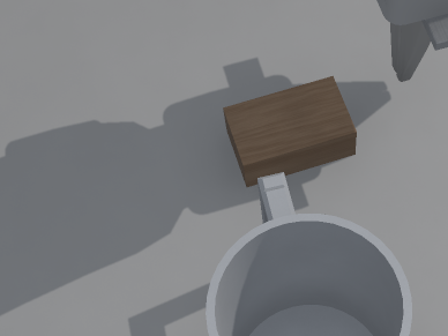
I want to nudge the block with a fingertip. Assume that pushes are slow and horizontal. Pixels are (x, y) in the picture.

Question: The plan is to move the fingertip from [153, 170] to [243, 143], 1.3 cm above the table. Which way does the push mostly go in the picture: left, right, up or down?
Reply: right

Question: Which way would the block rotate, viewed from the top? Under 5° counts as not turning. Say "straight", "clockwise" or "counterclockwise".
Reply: straight
